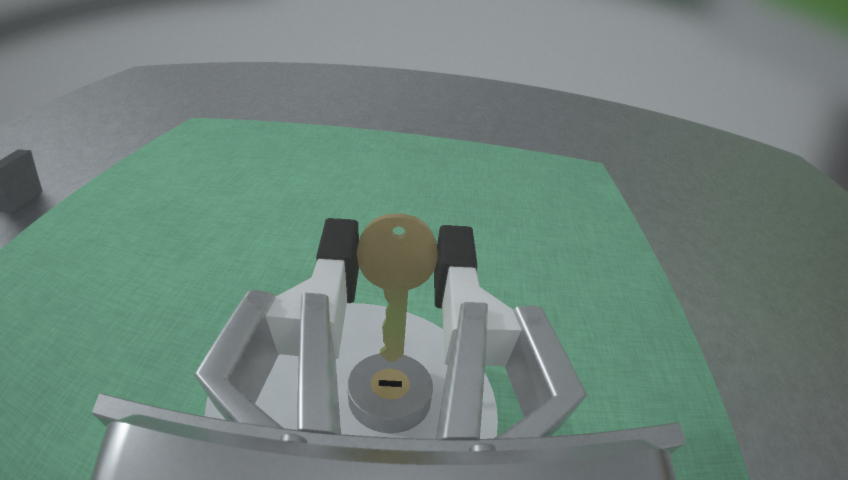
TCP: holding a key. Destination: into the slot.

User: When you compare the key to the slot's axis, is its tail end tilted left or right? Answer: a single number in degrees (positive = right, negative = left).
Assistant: 0.1
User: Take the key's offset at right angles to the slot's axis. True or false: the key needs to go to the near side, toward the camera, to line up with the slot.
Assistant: True
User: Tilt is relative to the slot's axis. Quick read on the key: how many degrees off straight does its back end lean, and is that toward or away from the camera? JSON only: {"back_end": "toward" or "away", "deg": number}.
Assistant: {"back_end": "away", "deg": 11.4}
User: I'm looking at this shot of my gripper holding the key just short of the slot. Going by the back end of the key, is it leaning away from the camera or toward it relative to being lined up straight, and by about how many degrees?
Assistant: Away from the camera, 11.4°
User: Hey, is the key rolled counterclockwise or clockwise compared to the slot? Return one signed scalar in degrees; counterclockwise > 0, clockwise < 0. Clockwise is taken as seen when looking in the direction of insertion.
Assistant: 0.1
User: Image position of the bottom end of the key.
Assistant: [391, 359]
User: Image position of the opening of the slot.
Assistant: [390, 383]
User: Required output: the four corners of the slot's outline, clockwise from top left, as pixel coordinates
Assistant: [378, 379], [402, 381], [401, 387], [378, 386]
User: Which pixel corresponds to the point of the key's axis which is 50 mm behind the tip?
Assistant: [399, 225]
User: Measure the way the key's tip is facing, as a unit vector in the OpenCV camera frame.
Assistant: [-0.08, 0.93, 0.37]
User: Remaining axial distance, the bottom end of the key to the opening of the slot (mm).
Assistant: 10.5 mm
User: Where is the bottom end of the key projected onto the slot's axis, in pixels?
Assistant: [391, 365]
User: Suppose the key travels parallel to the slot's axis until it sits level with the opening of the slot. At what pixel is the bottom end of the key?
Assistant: [390, 377]
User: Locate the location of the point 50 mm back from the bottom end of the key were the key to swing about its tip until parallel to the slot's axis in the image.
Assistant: [397, 240]
